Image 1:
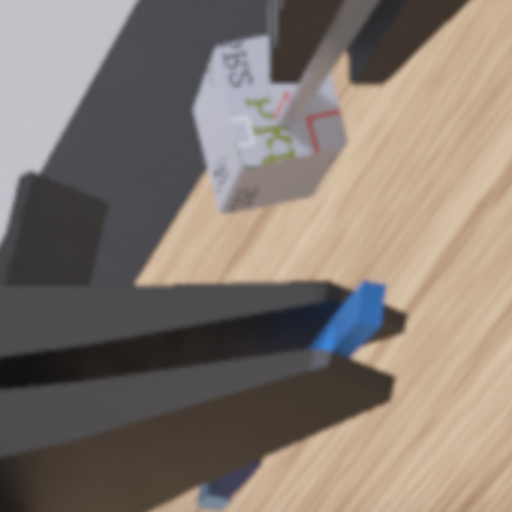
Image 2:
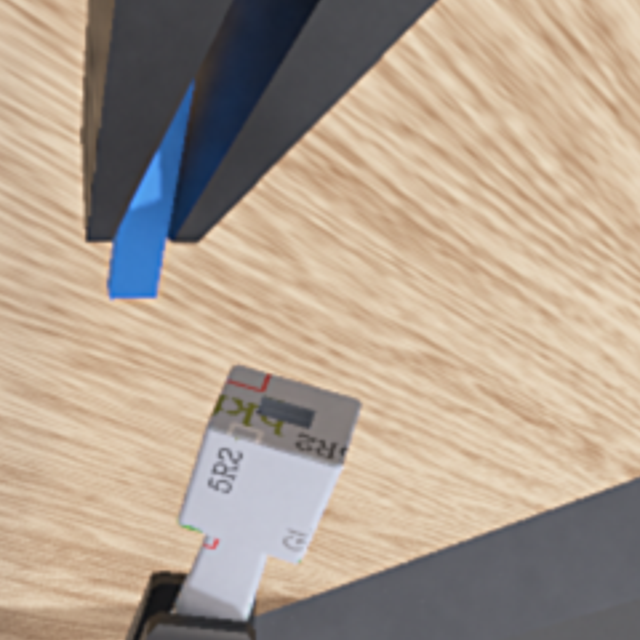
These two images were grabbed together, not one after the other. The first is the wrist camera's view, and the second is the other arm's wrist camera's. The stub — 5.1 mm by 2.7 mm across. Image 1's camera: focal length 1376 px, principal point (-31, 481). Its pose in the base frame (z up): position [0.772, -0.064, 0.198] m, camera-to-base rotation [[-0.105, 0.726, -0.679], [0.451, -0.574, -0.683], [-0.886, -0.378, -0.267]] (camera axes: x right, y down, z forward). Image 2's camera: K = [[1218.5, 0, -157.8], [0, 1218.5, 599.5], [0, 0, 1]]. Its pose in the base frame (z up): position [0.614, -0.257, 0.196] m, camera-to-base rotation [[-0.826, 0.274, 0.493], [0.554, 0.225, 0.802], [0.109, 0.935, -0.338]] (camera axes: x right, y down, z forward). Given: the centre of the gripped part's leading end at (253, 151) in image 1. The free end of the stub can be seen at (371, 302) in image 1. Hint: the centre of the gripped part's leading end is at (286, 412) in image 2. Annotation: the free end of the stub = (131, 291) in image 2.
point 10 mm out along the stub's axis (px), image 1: (398, 271)
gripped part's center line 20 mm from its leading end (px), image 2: (237, 542)
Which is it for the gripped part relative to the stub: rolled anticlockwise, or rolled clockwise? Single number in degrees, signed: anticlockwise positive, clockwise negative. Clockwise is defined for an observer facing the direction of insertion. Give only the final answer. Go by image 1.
24
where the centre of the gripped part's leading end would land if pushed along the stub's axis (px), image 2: (292, 389)
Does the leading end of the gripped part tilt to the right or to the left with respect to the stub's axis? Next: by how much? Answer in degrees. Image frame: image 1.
1° right
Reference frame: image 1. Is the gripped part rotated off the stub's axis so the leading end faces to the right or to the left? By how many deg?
1° right
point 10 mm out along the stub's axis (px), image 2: (120, 362)
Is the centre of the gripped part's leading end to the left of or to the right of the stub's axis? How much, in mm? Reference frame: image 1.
13.5 mm left
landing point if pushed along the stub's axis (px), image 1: (248, 162)
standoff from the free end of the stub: 3.0 mm
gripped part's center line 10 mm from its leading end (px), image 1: (271, 114)
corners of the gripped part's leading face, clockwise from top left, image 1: (191, 105), (287, 86), (316, 197), (219, 217)
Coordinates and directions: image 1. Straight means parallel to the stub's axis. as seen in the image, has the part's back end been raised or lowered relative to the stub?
it's been lowered.
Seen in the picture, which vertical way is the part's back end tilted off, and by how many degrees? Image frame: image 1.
Down, 3°
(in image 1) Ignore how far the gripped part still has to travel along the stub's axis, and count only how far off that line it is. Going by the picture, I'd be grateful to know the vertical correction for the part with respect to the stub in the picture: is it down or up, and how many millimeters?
Down, 17.3 mm
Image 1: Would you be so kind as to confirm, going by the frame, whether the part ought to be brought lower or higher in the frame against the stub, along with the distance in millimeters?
Lower, 17.3 mm
